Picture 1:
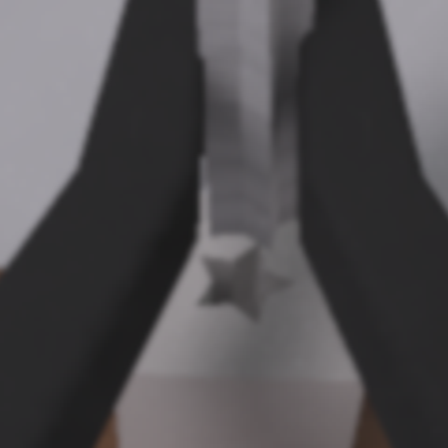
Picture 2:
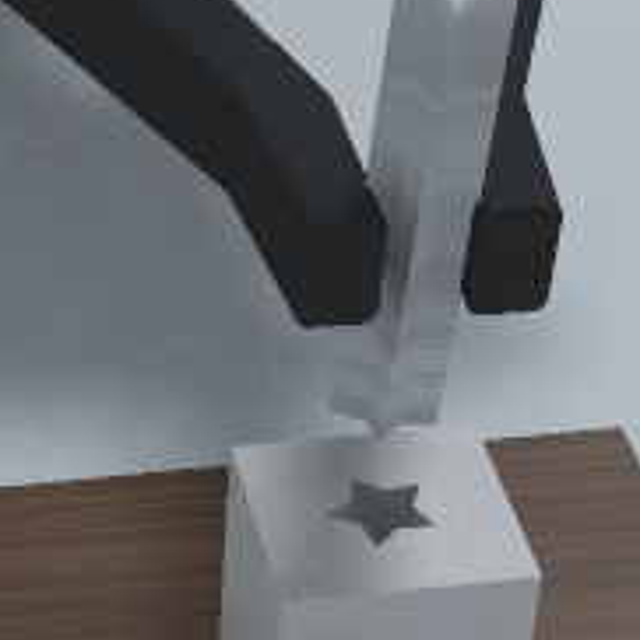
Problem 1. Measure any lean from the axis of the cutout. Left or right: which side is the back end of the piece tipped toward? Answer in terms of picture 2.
Right
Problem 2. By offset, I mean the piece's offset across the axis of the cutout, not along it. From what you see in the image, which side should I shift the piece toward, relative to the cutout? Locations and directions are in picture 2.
The right
